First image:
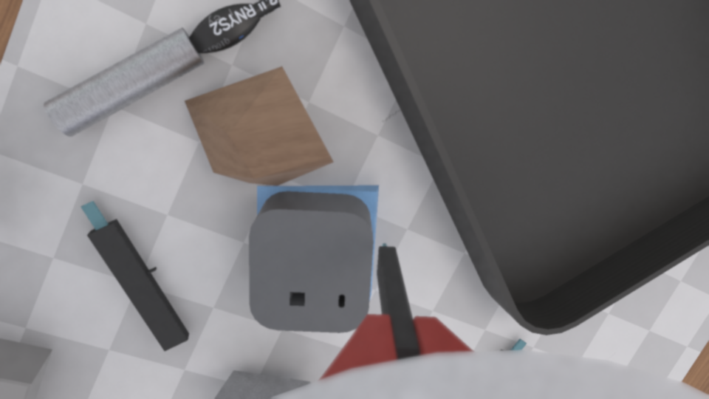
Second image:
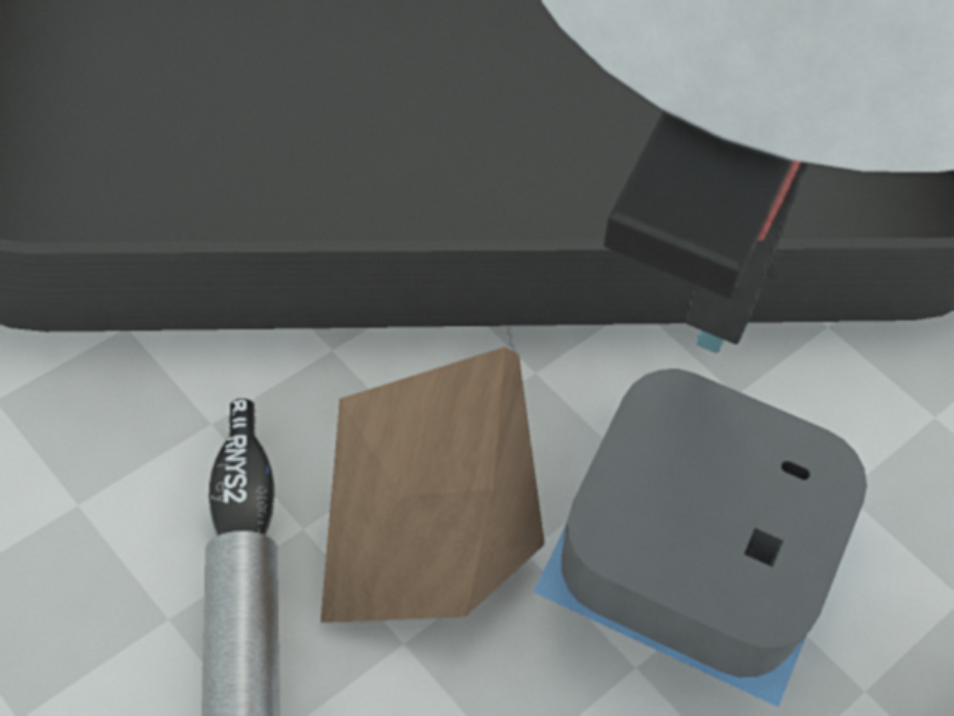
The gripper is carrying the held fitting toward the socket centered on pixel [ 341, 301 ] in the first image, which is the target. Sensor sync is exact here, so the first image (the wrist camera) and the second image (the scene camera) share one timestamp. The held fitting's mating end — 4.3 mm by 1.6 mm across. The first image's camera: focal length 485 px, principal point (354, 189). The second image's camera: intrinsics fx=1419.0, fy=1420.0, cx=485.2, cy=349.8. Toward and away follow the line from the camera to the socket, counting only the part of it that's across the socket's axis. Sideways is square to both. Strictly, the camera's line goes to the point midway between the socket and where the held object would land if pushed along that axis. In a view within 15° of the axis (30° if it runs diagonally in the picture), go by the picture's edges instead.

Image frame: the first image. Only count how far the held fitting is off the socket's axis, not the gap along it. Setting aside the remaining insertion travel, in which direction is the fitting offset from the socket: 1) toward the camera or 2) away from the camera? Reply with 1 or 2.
1

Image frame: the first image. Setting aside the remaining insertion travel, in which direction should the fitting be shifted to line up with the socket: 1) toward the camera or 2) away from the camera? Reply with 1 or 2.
2

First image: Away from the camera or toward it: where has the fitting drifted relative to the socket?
Toward it

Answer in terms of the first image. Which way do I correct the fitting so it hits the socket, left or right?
left

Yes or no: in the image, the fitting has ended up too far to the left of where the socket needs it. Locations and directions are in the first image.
No

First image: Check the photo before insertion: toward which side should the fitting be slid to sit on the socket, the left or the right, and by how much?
The left, 14 mm
